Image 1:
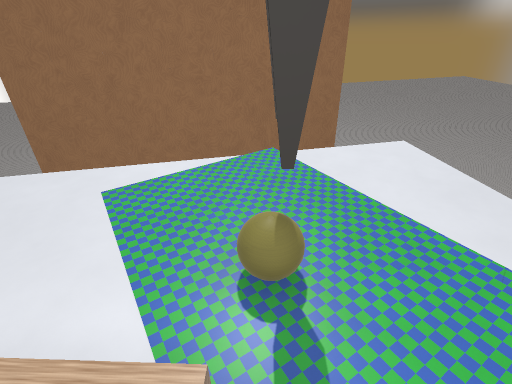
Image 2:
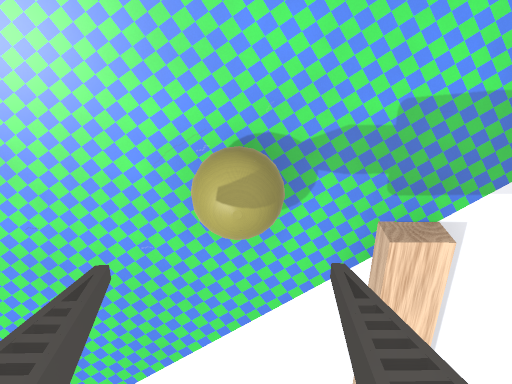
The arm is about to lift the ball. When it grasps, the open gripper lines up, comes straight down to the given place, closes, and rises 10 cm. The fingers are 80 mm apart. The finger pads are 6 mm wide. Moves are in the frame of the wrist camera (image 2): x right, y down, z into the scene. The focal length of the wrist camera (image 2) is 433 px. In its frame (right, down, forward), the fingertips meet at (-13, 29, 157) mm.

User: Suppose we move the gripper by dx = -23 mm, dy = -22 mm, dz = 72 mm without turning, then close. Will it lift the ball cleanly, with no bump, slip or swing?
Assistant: No

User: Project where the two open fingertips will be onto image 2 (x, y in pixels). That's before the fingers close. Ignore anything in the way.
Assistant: (112, 204) and (264, 203)

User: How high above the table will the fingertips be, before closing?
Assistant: 32 mm

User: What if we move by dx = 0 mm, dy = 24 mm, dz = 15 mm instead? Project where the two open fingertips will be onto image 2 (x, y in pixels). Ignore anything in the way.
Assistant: (122, 326) and (324, 324)
